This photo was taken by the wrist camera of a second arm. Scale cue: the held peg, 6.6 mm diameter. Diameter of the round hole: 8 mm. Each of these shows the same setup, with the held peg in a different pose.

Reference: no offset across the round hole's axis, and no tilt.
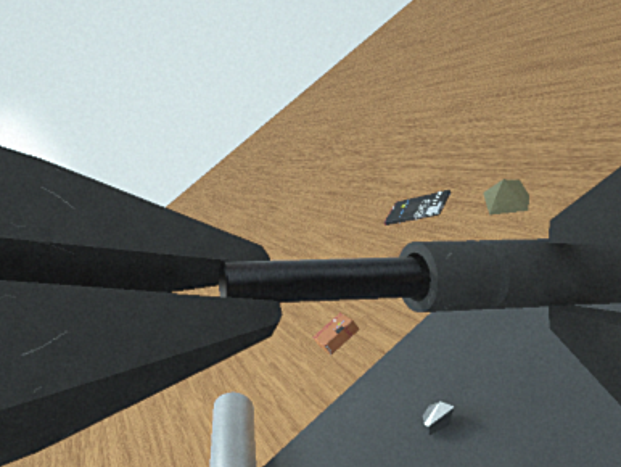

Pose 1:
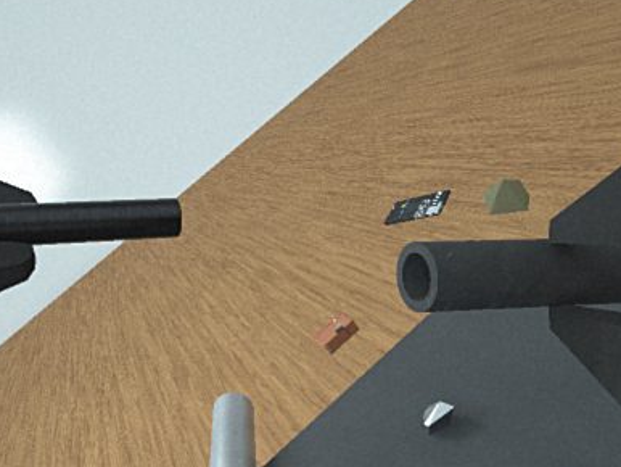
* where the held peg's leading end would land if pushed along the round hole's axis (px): [388, 214]
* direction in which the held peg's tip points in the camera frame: [0.97, -0.05, 0.24]
